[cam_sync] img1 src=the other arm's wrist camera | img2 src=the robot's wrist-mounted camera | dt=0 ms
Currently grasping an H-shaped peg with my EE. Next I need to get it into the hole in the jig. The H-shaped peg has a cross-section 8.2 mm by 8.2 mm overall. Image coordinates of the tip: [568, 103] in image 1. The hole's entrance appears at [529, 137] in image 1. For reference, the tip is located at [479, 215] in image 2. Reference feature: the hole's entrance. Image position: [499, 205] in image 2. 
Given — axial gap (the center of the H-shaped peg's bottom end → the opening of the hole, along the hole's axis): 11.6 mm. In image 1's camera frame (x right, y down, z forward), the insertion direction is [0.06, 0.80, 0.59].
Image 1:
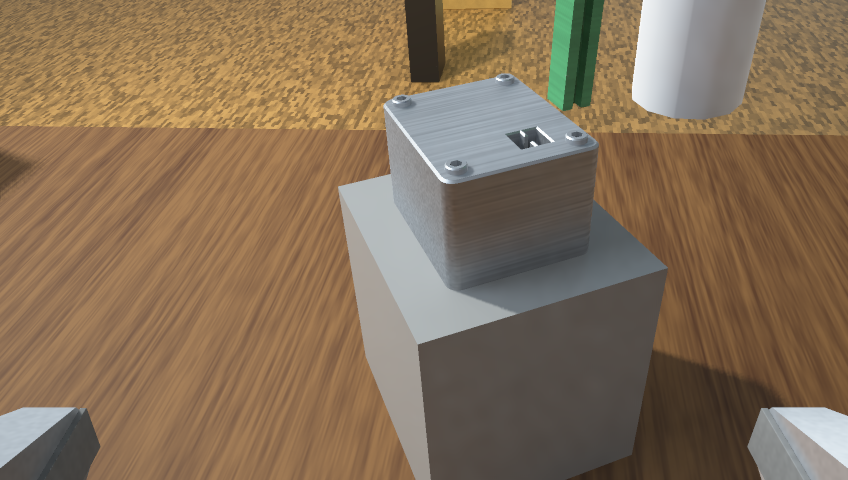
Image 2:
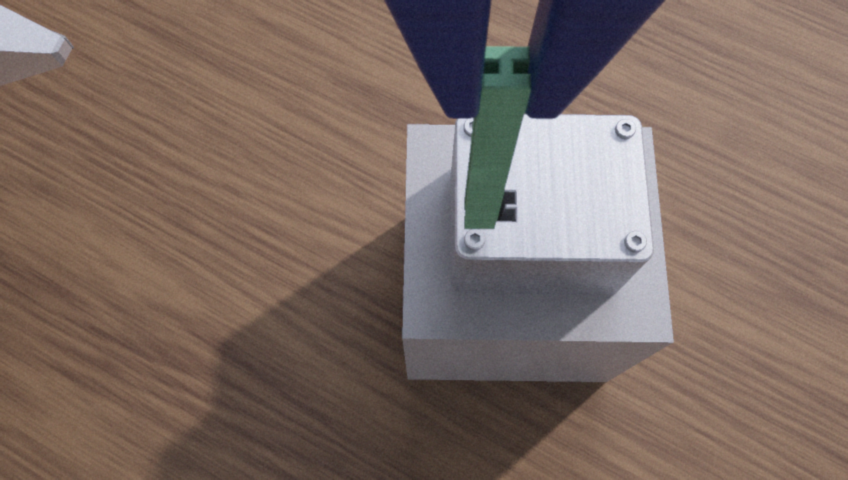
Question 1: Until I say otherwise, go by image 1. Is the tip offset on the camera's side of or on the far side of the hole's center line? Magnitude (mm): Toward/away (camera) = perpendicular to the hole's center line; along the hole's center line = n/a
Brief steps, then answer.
Image 1: tip at [568, 103], hole at [529, 137]
Image 2: tip at [479, 215], hole at [499, 205]
Let g be the gap along the axis, d the offset away from image 1's camera, and s the offset to the right in image 1
s ≈ 10.0 mm
In image 1 it looks 9.1 mm out along the axis: 0.89 g + 0.47 d - 0.01 s = 9.1
In image 2 it looks -4.6 mm across the axis (right is positive): 0.97 d - 0.25 s = -4.6
Solving: g = 11.5 mm, d = -2.2 mm
Final answer: camera's side, 2.2 mm
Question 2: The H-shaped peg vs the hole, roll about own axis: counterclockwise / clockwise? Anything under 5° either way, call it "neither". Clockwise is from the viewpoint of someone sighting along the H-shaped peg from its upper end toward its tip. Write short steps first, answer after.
Across its tip, its midline runs from [554, 105] to [581, 100]
Matched to the hole, that would run from [554, 105] to [581, 100]
So it's rolled about 0°
Final answer: neither
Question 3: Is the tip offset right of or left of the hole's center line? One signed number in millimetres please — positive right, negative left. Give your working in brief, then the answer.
Tip at [568, 103], hole at [529, 137]
Gap along the axis ≈ 11.6 mm
Pushed straight in, it lands at [565, 142]
Its miss has a component of 36.5 px right
Scale that way ≈ 3.67 px/mm
Offset = 36.5 / 3.67 = 9.9 mm
Final answer: 9.9
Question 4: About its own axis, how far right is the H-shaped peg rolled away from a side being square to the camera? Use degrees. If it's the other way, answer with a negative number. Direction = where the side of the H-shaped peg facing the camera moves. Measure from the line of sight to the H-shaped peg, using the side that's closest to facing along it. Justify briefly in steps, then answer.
Across its tip, its midline runs from [554, 105] to [581, 100]
Square to the camera, that would run from [552, 102] to [584, 104]
So it's rolled about 32° right
Final answer: 32
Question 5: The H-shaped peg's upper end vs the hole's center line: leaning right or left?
right
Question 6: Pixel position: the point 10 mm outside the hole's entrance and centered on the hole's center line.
[530, 104]
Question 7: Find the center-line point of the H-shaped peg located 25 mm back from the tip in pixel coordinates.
[579, 7]
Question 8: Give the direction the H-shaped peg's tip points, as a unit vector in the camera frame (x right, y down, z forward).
[0.02, 0.81, 0.59]
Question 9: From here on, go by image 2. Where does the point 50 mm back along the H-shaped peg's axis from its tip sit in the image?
[493, 134]
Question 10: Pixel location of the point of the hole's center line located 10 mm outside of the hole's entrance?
[503, 192]
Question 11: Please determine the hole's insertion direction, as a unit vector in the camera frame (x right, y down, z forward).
[0.00, 0.33, 0.94]
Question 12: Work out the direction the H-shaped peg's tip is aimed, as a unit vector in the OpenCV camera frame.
[0.01, 0.30, 0.95]
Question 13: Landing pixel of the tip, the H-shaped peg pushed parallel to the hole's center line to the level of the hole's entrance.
[475, 230]
